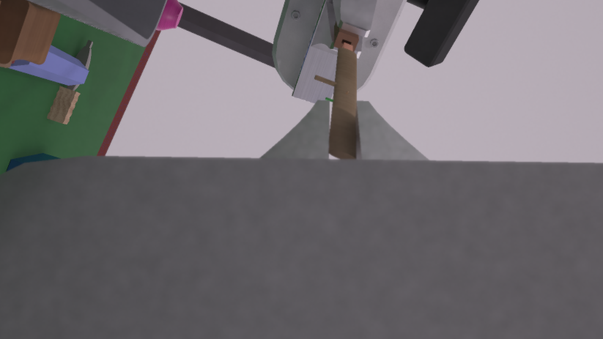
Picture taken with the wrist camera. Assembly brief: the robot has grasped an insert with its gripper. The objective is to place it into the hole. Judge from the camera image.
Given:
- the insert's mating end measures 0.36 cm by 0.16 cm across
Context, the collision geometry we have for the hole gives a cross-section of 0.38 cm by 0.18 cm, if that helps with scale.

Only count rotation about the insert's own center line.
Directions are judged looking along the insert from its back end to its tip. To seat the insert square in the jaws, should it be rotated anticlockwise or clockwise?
anticlockwise
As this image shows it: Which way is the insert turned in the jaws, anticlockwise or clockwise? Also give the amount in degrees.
clockwise, 20.2°
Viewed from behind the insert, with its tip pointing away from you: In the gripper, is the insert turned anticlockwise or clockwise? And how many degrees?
clockwise, 20.2°
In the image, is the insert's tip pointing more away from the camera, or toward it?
away
